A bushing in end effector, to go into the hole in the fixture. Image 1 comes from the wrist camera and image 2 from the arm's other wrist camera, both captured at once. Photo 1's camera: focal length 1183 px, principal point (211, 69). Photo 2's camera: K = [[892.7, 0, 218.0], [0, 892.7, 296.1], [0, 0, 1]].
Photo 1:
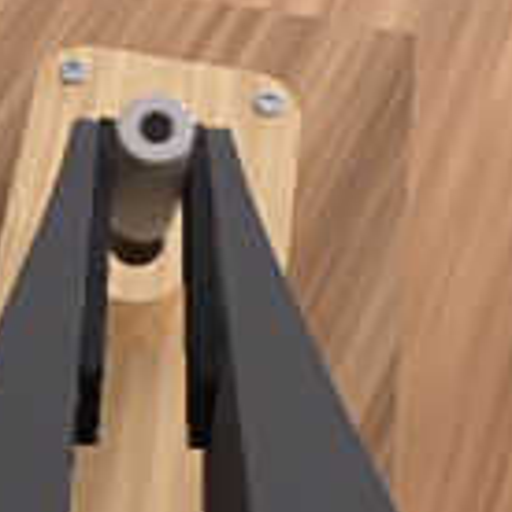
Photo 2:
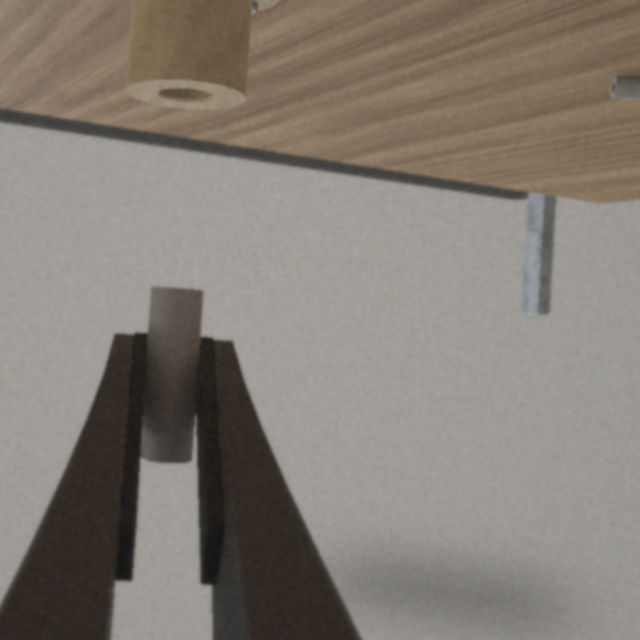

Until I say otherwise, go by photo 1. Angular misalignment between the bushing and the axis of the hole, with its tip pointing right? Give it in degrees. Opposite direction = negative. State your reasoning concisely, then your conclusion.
Tip at (142, 210)
20 mm back along its center line: (155, 131)
If it were straight, that would be at (155, 126)
The difference has a component of 1.3 px right
At about 11.72 px/mm, that's 1.3 / 11.72 = 0.1 mm
Its back end leans asin(0.1 / 20) = 0° that way
=> 0

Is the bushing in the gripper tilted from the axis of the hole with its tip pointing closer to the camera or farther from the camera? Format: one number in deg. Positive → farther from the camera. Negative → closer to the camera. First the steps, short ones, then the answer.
Tip at (142, 210)
20 mm back along its center line: (155, 131)
If it were straight, that would be at (155, 126)
The difference has a component of 4.7 px closer to the camera
At about 10.54 px/mm, that's 4.7 / 10.54 = 0.4 mm
Its back end leans asin(0.4 / 20) = 1° that way, so its tip points farther from the camera
=> 1

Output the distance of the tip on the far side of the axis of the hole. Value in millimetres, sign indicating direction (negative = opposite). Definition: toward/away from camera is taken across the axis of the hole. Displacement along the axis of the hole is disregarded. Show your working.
Photo 1: tip at (142, 210), hole at (136, 239)
Photo 2: tip at (177, 288), hole at (186, 95)
Let g be the gap along the axis, d the offset away from photo 1's camera, and s the offset to the right in photo 1
s ≈ 0.3 mm
In photo 1 it looks 2.9 mm out along the axis: 0.34 g + 0.94 d = 2.9
In photo 2 it looks 23.2 mm out along the axis: 0.97 g + 0.23 d - 0.03 s = 23.2
Solving: g = 25.4 mm, d = -6.1 mm
=> -6.1
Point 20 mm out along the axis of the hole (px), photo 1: (145, 175)
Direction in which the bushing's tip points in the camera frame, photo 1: [-0.11, 0.45, 0.89]
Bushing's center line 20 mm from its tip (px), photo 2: (166, 452)
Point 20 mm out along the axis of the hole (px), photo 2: (176, 248)
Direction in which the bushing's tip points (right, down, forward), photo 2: [0.07, -1.00, 0.04]
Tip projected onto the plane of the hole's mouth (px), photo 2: (190, 84)
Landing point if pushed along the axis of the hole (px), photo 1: (131, 286)
